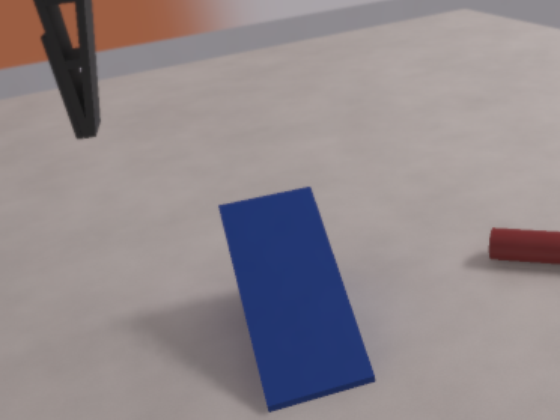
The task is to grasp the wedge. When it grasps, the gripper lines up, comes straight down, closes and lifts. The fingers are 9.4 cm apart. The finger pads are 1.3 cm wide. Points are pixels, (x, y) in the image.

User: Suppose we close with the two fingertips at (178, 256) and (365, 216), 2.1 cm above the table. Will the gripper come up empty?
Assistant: Yes.
